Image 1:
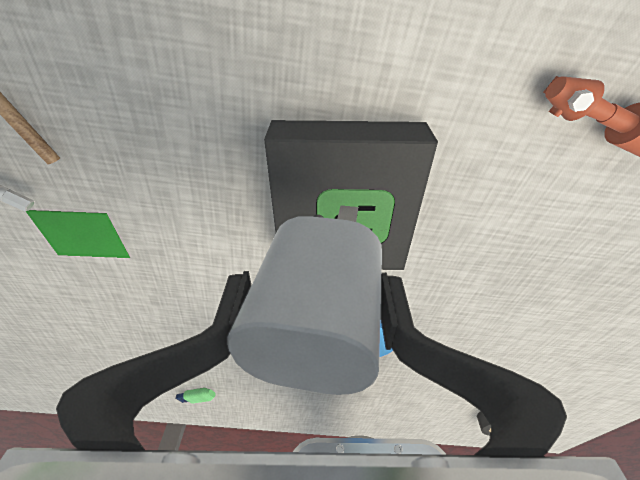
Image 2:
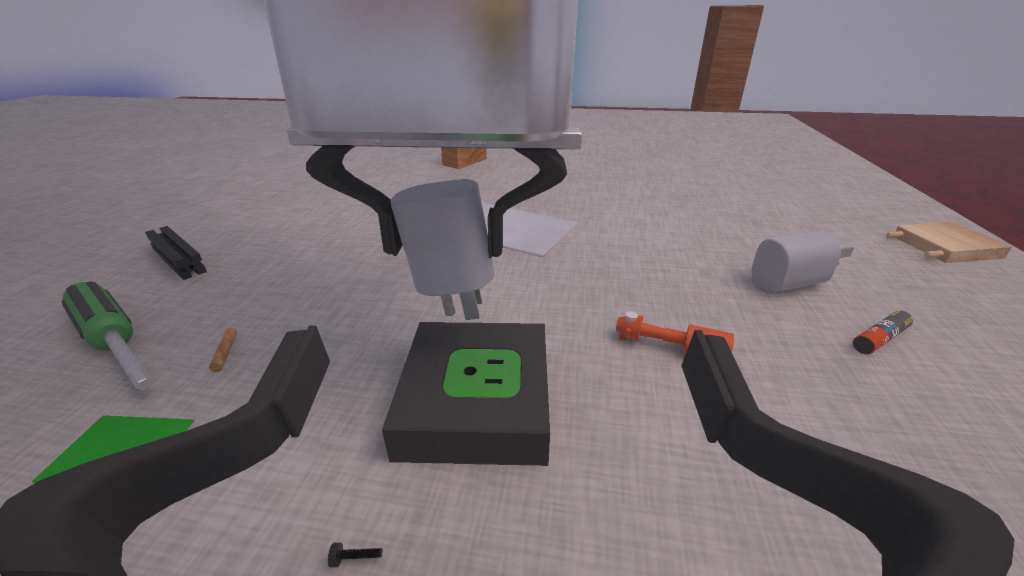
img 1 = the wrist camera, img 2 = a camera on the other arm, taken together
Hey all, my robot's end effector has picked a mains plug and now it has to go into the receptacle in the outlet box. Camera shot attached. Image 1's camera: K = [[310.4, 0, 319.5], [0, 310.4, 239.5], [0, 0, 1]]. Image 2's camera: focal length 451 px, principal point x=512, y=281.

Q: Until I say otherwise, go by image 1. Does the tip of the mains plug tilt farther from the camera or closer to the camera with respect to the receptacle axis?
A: Farther
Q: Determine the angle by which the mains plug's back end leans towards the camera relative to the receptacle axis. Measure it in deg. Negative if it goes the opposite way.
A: 4
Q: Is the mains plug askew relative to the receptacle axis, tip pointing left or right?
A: Right
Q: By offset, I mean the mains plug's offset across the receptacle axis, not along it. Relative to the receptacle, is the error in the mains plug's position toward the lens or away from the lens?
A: Toward the lens
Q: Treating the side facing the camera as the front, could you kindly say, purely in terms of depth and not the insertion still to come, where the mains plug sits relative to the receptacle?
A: In front of it
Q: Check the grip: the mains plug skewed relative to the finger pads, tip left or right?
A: Right
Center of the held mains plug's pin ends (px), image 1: x=334, y=220
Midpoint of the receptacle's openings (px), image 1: x=353, y=219
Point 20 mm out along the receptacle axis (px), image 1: x=356, y=249
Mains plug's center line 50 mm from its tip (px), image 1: x=307, y=336
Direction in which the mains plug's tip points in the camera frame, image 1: [0.17, -0.62, 0.77]
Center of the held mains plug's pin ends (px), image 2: x=463, y=312
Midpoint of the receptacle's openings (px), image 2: x=483, y=371
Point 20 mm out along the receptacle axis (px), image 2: x=481, y=335
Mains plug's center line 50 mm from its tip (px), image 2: x=438, y=208
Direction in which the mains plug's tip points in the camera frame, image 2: [0.15, 0.87, 0.47]
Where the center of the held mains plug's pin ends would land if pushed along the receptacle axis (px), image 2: x=466, y=348
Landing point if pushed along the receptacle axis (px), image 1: x=334, y=189
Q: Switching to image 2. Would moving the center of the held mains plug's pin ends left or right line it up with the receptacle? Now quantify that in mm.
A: Right, 7.1 mm
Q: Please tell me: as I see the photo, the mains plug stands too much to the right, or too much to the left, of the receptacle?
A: Too much to the left
